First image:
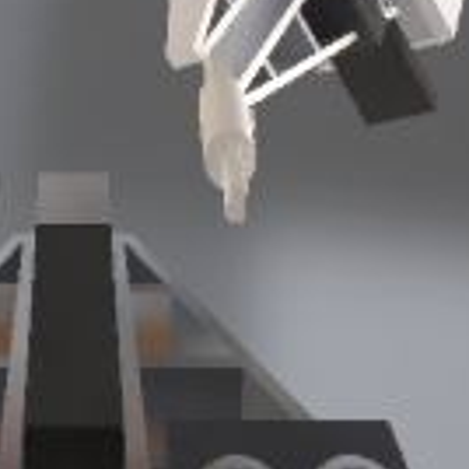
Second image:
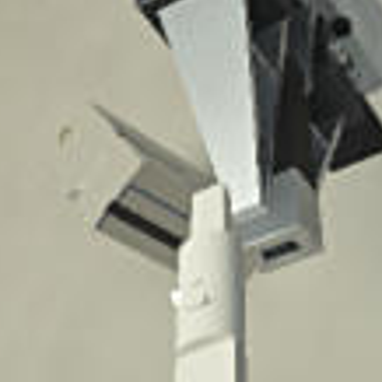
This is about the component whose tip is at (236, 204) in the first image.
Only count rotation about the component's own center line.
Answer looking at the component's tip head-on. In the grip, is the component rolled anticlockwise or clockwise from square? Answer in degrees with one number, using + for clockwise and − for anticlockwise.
31
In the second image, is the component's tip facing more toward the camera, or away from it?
Away
